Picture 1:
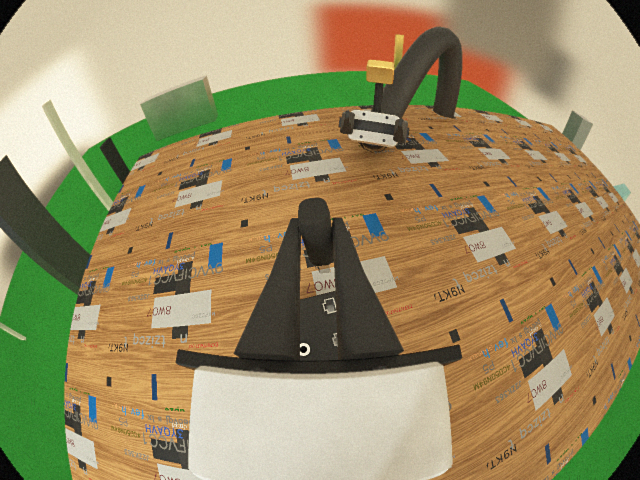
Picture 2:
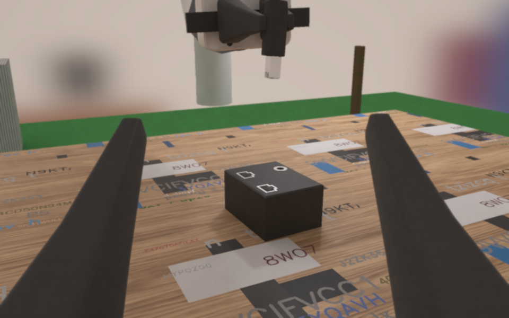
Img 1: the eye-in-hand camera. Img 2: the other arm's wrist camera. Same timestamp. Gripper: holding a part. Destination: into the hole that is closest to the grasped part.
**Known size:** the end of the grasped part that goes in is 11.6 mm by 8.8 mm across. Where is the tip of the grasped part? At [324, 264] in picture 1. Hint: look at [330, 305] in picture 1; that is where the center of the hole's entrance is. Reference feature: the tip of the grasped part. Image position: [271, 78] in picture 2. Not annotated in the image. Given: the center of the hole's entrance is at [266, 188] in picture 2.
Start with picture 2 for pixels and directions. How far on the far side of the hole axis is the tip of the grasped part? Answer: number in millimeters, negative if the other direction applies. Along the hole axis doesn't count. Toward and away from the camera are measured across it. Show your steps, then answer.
Picture 2: leading end at [271, 78], hole at [266, 188]
Picture 1: leading end at [324, 264], hole at [330, 305]
Let g be the gap along the axis, d the offset away from picture 2's camera, and s the offset to the right in picture 2
s ≈ 2.1 mm
In picture 2 it looks 76.8 mm out along the axis: 0.93 g + 0.36 d = 76.8
In picture 1 it looks 25.1 mm out along the axis: 0.35 g - 0.9 d + 0.27 s = 25.1
Solving: g = 80.9 mm, d = 4.2 mm
Answer: +4.2

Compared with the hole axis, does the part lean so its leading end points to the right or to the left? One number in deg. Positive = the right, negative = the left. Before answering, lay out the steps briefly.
Leading end at [271, 78]
50 mm back along its center line: [276, 2]
If it were straight, that would be at [272, 1]
The difference has a component of 4.2 px to the right
At about 1.5 px/mm, that's 4.2 / 1.5 = 2.8 mm
Its tail end leans asin(2.8 / 50) = 3° that way, so its leading end points to the left
Answer: -3
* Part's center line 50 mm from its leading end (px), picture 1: [312, 211]
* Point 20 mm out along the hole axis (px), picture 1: [330, 297]
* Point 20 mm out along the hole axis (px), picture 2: [267, 162]
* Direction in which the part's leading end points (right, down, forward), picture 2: [-0.06, 0.97, 0.24]
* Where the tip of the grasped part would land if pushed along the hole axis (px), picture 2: [269, 186]
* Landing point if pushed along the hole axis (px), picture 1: [327, 309]
